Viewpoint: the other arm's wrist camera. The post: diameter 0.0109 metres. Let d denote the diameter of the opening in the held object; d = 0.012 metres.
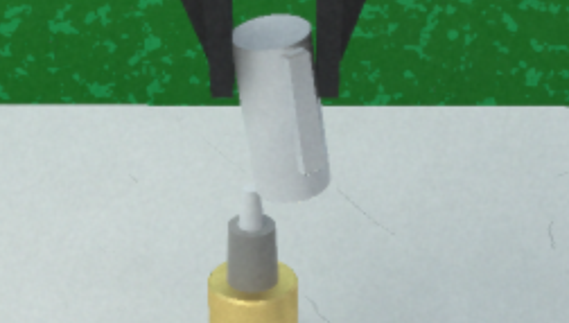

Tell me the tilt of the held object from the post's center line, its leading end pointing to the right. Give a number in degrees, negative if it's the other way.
7
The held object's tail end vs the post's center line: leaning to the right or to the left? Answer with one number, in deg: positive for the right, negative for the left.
-7
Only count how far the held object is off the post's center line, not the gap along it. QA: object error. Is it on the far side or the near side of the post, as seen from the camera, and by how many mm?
Near side, 3 mm
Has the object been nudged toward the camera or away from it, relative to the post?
Toward it
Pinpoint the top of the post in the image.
(251, 188)
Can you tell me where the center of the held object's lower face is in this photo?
(292, 182)
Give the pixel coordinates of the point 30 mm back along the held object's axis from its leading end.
(272, 46)
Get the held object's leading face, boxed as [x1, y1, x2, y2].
[254, 162, 331, 203]
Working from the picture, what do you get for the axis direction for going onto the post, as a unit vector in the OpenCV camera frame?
[0.02, 0.96, 0.28]
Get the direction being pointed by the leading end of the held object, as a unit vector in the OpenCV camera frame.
[0.14, 0.93, 0.34]
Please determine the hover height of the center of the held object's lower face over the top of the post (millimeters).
3 mm
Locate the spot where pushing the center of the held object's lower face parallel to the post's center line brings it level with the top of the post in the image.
(292, 194)
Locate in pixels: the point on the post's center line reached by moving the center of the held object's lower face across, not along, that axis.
(251, 176)
